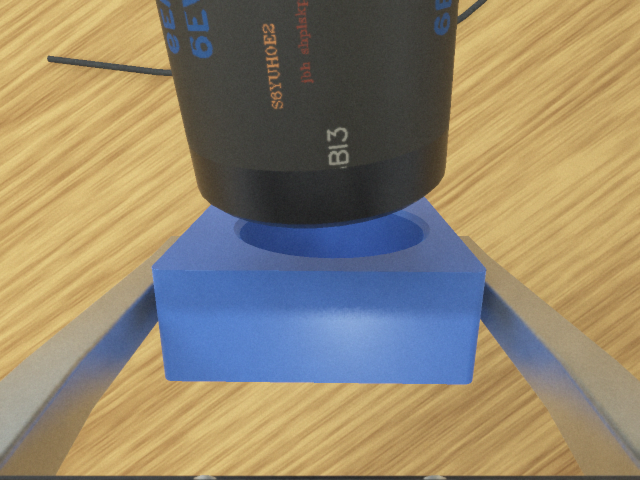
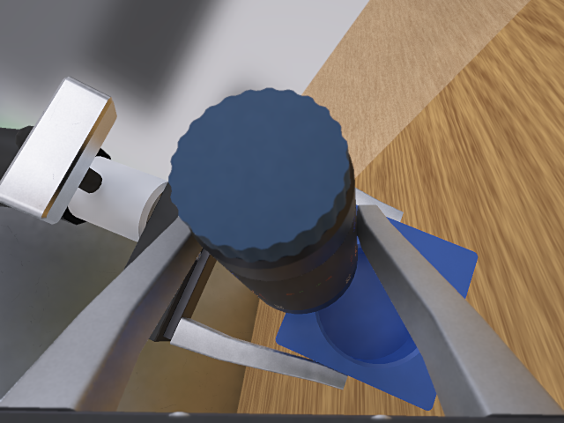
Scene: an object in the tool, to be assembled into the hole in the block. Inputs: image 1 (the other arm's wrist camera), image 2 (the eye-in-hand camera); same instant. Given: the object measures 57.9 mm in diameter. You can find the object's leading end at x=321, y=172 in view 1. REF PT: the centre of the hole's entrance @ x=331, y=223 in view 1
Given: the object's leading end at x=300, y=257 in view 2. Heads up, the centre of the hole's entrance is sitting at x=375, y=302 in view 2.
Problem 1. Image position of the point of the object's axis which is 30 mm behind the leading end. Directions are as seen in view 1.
x=311, y=37
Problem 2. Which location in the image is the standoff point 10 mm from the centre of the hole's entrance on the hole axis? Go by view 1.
x=331, y=196
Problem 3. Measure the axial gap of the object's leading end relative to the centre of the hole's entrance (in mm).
27.3 mm
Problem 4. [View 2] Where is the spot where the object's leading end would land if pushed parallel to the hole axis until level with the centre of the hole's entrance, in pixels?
x=298, y=264
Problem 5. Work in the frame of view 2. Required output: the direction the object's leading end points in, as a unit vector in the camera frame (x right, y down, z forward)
[0.18, 0.39, 0.90]
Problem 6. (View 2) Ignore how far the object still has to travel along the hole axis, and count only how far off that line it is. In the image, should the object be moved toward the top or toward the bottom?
Bottom
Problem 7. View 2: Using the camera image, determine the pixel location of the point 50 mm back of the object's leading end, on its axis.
x=282, y=220
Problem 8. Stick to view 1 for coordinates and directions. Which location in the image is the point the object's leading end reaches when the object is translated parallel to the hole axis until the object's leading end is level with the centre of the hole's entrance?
x=320, y=276
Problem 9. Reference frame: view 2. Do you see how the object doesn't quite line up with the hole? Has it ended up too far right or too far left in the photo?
It's ended up too far left.
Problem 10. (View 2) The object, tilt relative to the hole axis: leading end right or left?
Right
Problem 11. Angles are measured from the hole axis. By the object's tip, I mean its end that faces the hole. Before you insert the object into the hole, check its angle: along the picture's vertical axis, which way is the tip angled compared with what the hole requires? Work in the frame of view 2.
Down
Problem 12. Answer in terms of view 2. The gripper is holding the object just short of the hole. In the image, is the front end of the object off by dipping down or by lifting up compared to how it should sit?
down
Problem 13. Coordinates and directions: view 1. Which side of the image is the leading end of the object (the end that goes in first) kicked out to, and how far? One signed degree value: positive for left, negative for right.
-4°
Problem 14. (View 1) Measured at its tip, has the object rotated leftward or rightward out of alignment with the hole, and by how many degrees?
Rightward, 4°
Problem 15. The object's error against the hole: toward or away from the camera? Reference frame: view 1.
Toward
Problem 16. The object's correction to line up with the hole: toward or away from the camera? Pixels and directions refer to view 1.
Away
